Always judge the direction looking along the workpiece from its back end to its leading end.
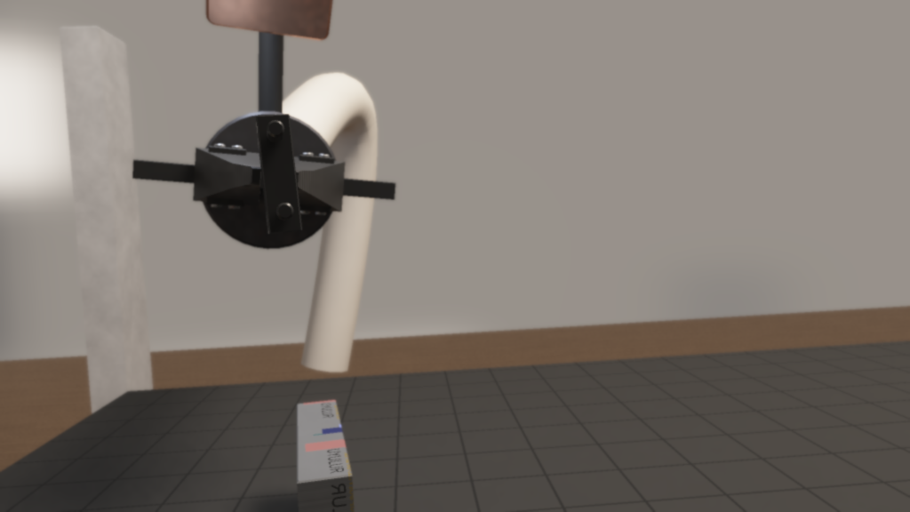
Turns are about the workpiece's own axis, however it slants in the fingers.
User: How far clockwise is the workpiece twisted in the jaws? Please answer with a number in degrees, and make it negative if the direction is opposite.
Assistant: 10
